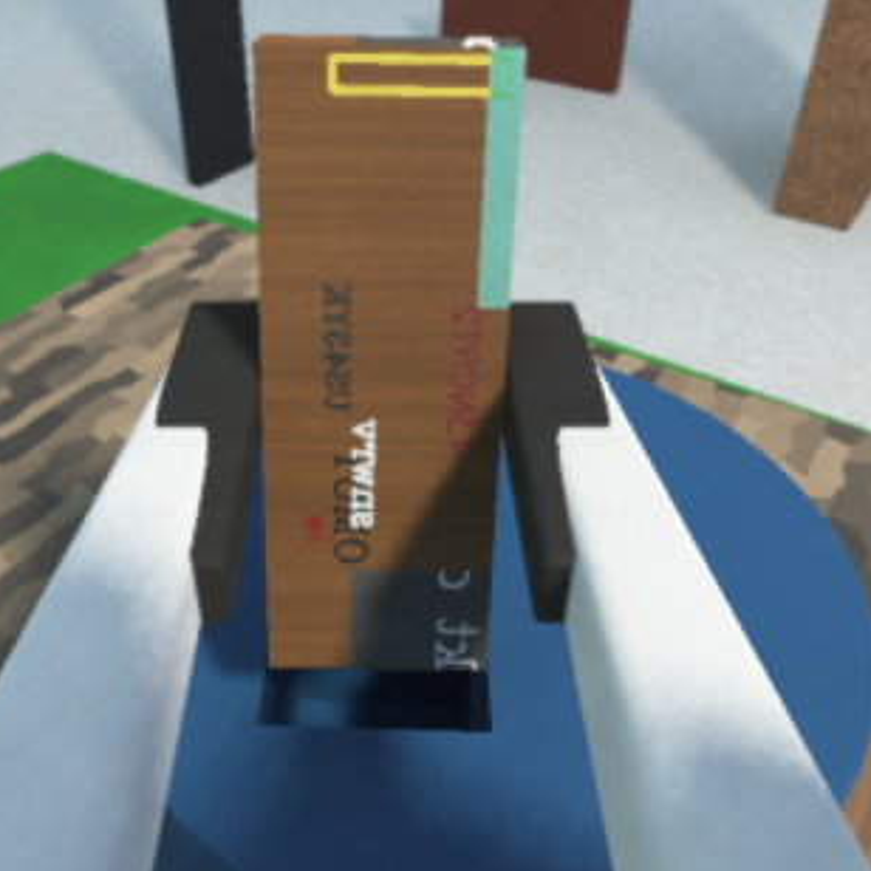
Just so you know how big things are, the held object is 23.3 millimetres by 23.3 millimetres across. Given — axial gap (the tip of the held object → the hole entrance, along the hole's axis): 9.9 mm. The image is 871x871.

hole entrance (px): (378, 632)
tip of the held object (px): (377, 610)
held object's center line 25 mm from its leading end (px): (381, 417)
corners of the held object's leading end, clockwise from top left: (294, 560), (461, 563), (478, 670), (277, 668)
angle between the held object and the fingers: 105 deg
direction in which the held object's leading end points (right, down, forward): [-0.02, 0.95, 0.32]
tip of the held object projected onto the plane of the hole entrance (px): (378, 663)
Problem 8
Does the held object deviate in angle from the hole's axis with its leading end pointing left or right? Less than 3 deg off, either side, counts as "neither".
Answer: neither
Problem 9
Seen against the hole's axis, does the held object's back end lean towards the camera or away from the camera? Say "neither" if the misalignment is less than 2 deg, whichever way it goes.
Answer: away
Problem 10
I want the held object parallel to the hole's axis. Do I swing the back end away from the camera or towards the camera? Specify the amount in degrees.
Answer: 15 deg towards
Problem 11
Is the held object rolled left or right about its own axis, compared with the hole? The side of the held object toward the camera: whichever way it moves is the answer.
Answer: right
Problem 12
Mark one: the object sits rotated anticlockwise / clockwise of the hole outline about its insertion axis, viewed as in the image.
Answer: anticlockwise
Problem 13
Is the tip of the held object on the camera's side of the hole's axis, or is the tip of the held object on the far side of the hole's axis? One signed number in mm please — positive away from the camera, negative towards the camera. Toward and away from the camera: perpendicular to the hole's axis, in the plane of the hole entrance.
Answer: -5
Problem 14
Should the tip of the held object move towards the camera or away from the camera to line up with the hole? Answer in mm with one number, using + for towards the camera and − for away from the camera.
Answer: -5
